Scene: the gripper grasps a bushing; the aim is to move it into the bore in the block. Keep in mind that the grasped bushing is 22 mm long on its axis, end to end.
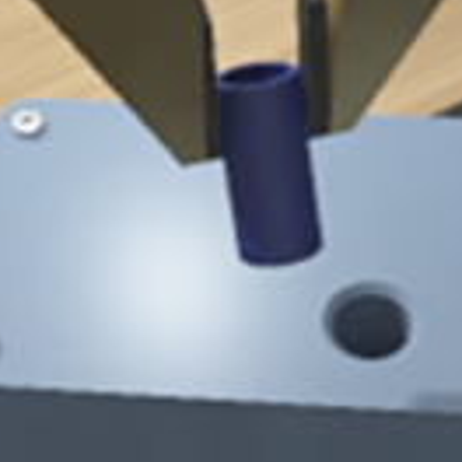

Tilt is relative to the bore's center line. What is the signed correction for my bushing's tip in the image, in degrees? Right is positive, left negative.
-7.4°

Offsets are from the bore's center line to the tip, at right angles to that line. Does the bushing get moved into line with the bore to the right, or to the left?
right

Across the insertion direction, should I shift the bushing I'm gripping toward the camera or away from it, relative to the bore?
I should shift it away from the camera.

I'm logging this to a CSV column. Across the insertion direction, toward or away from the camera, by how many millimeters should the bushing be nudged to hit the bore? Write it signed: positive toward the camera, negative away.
-4

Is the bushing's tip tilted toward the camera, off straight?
Yes.
